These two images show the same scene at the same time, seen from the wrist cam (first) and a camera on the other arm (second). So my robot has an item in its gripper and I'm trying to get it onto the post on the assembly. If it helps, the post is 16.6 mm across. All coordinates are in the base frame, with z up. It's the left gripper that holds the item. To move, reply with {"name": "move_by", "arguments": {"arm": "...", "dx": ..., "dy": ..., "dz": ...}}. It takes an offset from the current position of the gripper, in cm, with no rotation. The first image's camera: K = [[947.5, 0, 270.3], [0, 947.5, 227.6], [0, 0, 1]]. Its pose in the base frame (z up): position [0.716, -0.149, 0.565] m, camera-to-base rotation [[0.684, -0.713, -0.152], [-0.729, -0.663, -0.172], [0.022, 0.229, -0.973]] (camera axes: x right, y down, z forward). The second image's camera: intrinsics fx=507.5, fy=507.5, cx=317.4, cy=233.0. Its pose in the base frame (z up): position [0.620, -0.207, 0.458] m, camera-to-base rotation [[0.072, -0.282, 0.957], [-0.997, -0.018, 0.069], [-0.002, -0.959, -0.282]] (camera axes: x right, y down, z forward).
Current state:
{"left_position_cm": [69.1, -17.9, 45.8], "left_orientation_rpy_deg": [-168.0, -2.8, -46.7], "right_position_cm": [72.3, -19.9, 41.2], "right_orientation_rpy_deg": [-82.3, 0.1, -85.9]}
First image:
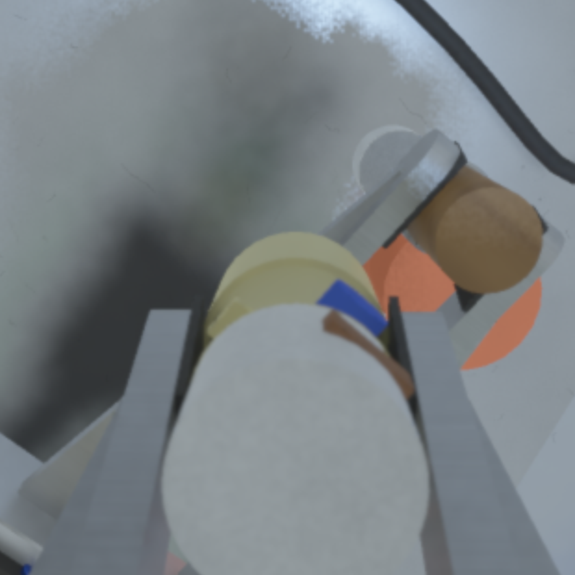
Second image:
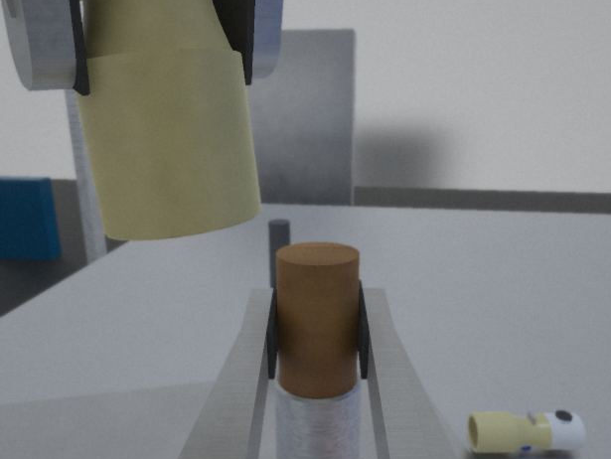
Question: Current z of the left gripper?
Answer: 45.8
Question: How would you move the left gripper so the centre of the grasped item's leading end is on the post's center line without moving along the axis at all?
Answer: {"name": "move_by", "arguments": {"arm": "left", "dx": 2.6, "dy": -1.7, "dz": -0.1}}
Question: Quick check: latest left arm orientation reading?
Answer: [-168.0, -2.8, -46.7]
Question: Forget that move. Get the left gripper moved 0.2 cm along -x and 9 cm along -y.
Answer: {"name": "move_by", "arguments": {"arm": "left", "dx": -0.2, "dy": -9.0, "dz": 0.0}}
